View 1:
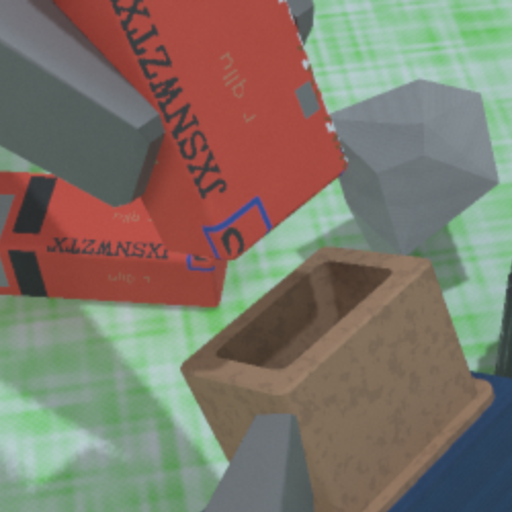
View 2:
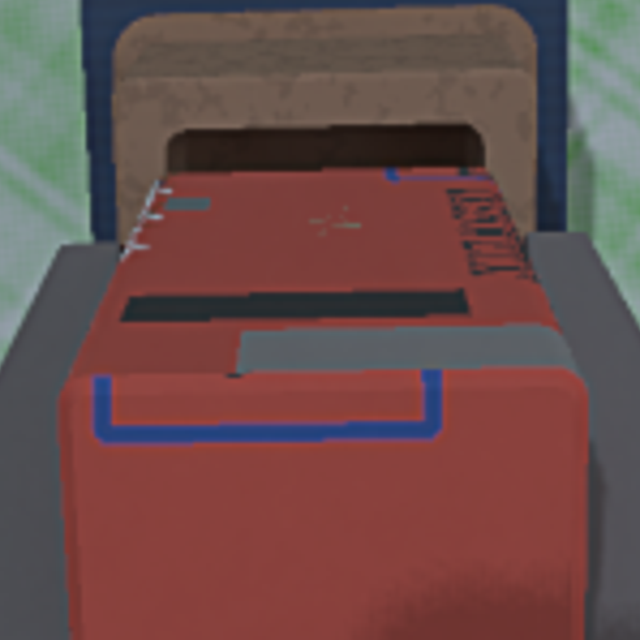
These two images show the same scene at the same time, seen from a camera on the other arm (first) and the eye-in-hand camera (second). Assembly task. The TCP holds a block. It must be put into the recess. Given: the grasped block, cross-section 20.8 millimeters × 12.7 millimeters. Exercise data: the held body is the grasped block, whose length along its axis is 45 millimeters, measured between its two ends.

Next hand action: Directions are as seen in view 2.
It's lined up and straight, so push it straight in.
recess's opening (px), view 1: (304, 312)
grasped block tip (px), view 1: (259, 210)
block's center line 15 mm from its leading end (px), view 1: (206, 89)
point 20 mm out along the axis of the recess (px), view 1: (240, 165)
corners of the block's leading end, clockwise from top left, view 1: (170, 251), (282, 165), (347, 169), (233, 261)
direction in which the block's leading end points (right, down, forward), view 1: [0.31, 0.74, 0.59]
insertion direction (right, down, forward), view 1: [0.31, 0.74, 0.59]
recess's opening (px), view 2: (325, 223)
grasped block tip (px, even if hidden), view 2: (324, 271)
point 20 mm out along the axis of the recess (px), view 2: (324, 294)
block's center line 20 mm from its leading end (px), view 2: (324, 359)
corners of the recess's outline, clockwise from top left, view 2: (163, 129), (484, 121), (484, 316), (171, 322)
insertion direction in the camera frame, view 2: [0.05, -0.28, 0.96]
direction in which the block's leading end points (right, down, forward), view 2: [0.05, -0.27, 0.96]
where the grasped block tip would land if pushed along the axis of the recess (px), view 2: (325, 223)
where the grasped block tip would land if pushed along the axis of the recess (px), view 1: (304, 312)
